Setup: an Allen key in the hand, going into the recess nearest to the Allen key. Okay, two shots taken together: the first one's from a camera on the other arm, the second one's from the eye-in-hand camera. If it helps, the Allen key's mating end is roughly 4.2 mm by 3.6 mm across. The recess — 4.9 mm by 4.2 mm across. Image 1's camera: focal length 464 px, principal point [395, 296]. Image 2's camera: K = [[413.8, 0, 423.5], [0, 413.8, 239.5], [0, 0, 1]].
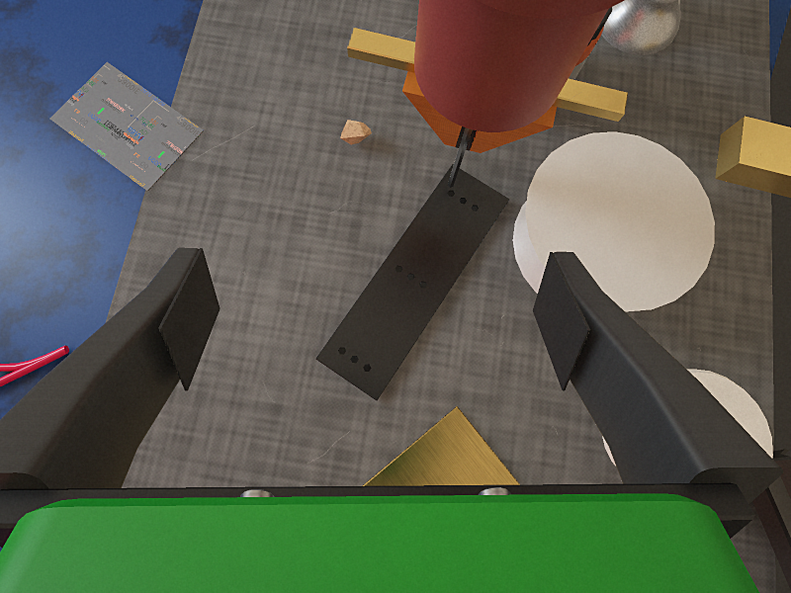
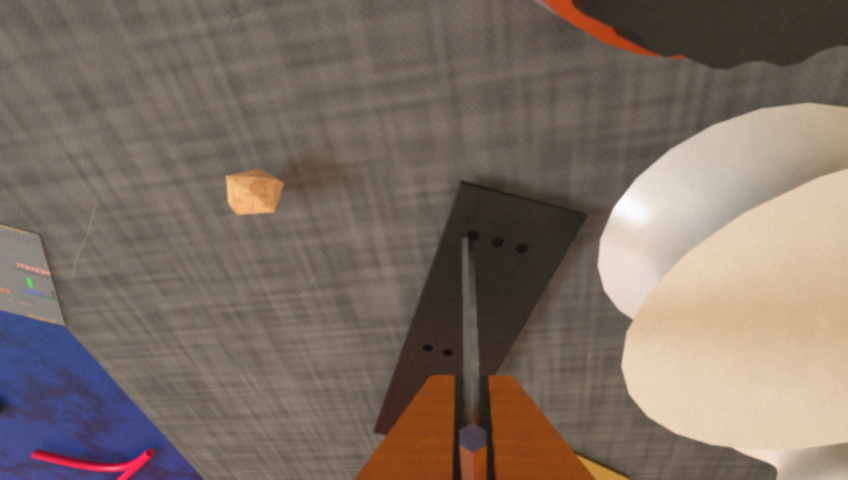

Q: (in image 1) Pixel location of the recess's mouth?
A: [451, 193]
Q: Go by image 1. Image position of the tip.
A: [450, 184]
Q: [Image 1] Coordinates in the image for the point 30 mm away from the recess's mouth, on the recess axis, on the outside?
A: [458, 171]
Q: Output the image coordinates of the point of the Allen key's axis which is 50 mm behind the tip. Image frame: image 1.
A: [462, 146]
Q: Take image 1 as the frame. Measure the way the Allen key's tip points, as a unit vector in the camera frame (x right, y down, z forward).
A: [-0.01, 0.16, 0.99]
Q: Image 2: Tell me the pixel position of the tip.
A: [467, 240]
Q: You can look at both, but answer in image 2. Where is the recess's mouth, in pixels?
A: [473, 235]
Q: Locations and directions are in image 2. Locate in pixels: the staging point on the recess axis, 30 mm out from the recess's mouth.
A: [476, 293]
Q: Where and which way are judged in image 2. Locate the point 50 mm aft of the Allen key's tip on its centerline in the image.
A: [471, 371]
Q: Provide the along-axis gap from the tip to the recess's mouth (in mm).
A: 6.7 mm
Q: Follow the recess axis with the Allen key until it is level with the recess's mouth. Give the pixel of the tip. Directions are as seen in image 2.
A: [467, 229]
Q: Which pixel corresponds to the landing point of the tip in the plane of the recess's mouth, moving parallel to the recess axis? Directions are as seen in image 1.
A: [449, 189]
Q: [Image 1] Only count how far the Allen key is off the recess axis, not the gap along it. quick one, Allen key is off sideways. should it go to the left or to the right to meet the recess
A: to the right
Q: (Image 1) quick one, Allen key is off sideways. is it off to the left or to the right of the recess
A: to the left
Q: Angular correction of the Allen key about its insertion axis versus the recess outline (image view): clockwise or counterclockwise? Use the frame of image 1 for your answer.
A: clockwise
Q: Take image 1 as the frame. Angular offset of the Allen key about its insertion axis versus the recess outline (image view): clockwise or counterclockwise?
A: counterclockwise
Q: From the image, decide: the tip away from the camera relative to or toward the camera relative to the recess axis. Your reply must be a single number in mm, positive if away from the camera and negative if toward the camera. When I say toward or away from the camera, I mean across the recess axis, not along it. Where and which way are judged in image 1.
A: 2.2
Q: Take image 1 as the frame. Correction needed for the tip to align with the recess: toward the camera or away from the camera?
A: toward
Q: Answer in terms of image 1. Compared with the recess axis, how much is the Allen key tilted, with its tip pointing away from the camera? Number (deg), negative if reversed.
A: 3
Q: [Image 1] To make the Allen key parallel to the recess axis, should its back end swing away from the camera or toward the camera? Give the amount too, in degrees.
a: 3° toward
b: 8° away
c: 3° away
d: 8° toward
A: c
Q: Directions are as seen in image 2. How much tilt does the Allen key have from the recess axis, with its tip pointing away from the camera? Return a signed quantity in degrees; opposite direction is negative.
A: -3
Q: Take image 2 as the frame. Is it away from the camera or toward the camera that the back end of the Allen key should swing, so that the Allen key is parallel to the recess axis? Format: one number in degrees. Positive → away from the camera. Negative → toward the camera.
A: -3
